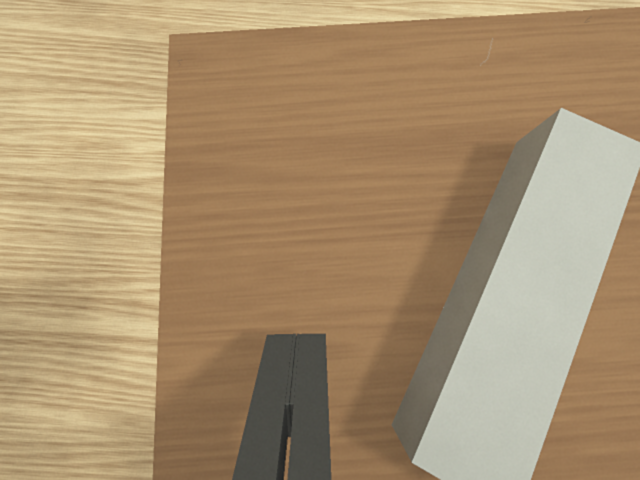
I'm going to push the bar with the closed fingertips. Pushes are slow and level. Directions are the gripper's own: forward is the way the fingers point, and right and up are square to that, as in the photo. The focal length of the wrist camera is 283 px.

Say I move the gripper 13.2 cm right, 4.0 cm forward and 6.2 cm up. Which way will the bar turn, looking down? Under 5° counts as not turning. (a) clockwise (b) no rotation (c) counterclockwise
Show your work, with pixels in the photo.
The push goes from (297, 348) to (583, 174).
In the photo, it goes mostly right.
The center of mass is at (516, 288).
The push's line passes above the center of mass.
Pushing right, above the center of mass, turns it clockwise.
Answer: a
